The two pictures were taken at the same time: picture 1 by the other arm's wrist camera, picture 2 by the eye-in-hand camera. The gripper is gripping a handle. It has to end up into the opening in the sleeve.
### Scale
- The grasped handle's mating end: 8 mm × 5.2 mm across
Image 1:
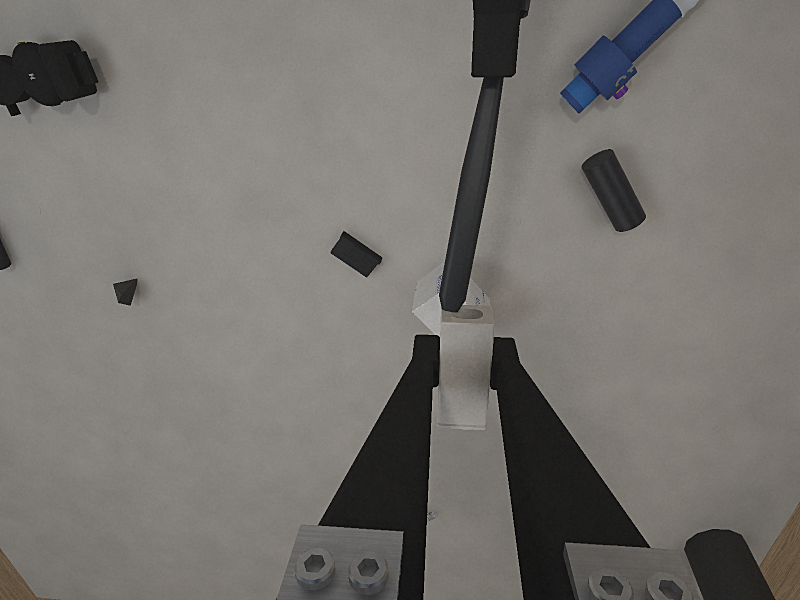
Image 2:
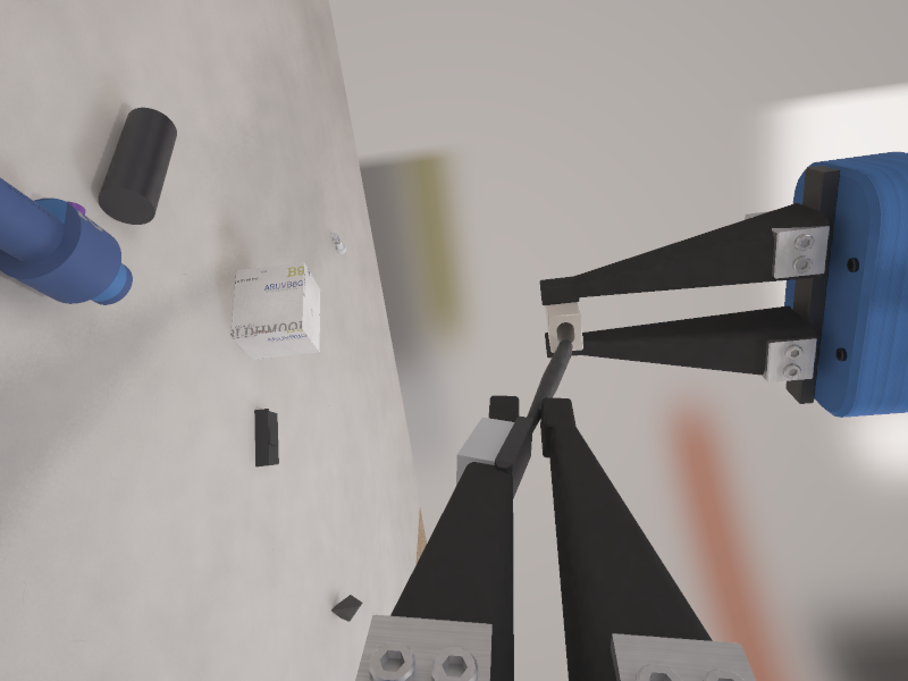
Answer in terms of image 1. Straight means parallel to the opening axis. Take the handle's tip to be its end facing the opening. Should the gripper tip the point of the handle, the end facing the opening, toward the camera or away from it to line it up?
Away from it

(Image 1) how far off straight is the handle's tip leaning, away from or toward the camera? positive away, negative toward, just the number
-12°

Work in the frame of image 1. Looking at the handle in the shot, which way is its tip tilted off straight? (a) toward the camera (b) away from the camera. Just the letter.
a

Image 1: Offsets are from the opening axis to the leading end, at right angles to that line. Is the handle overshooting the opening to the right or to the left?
left

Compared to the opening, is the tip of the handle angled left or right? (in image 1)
Left.
